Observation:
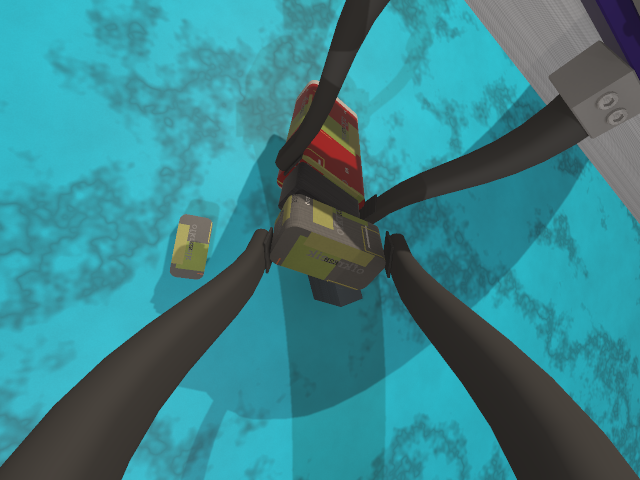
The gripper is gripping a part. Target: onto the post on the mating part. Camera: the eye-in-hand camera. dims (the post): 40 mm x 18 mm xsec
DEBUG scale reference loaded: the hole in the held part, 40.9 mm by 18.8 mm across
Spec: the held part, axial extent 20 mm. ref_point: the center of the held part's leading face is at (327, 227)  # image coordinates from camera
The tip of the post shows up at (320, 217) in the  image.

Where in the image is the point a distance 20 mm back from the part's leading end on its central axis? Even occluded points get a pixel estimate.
(328, 260)
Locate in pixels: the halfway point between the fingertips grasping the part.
(328, 243)
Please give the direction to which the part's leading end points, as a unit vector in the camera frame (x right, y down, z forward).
[-0.01, -0.69, 0.73]
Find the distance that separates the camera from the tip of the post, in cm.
15.7 cm
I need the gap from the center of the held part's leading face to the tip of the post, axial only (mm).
14.2 mm
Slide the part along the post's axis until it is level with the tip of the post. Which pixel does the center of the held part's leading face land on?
(328, 207)
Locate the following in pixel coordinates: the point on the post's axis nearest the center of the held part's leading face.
(318, 237)
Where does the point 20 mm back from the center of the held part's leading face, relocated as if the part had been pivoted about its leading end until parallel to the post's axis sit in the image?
(326, 261)
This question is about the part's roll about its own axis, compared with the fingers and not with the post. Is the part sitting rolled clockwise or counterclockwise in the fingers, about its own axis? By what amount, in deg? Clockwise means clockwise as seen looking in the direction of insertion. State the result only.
Clockwise, 27.0°
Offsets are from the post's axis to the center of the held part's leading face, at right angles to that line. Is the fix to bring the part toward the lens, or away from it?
Away from the lens, 6.3 mm.
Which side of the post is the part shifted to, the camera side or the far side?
The camera side, 6.3 mm.
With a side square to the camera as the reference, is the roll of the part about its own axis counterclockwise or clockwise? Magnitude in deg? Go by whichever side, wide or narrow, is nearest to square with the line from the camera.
Clockwise, 29.8°
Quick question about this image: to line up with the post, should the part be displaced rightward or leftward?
It should be displaced leftward.
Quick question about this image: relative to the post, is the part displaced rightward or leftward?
It's displaced rightward.
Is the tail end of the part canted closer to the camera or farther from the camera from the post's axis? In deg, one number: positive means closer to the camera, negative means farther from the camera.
1.4
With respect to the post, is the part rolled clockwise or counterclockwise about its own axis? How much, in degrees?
Counterclockwise, 11.7°
